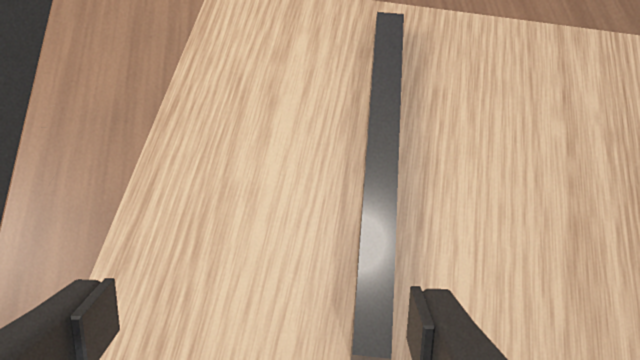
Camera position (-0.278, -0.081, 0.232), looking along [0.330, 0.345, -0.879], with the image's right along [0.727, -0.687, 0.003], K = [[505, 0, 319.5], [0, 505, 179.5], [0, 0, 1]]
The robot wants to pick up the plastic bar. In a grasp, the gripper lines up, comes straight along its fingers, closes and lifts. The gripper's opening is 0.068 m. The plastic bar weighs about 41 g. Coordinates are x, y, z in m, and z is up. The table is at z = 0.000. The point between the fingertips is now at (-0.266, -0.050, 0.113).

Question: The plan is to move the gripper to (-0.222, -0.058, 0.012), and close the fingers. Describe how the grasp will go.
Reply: It's held firmly, and lifts cleanly.

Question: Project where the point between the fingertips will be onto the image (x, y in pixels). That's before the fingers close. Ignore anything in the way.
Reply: (375, 311)

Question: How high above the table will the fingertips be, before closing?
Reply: 0.012 m
